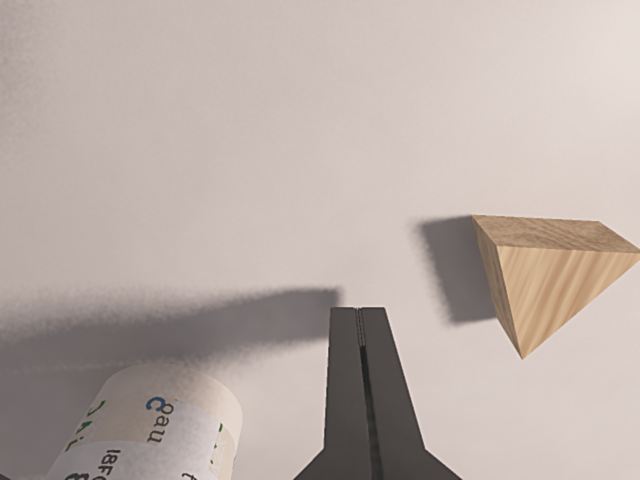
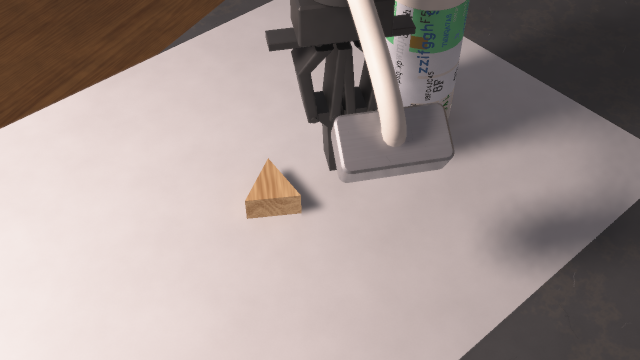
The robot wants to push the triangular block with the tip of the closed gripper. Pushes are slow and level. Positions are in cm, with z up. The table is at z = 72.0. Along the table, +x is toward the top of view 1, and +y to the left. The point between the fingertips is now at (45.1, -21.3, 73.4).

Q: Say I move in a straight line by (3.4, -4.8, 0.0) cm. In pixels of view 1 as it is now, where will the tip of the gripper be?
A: (529, 246)

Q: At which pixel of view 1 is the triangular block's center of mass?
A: (535, 272)

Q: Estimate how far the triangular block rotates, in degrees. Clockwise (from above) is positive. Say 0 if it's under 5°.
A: 24

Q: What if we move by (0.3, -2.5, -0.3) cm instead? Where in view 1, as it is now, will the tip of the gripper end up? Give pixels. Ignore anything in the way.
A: (431, 322)
